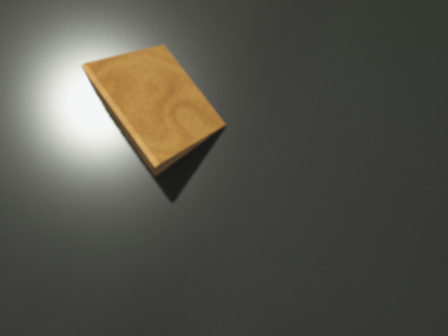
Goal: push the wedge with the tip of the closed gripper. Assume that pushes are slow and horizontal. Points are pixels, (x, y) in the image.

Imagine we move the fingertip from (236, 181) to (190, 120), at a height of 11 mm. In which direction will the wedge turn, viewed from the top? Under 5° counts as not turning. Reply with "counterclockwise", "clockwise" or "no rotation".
counterclockwise
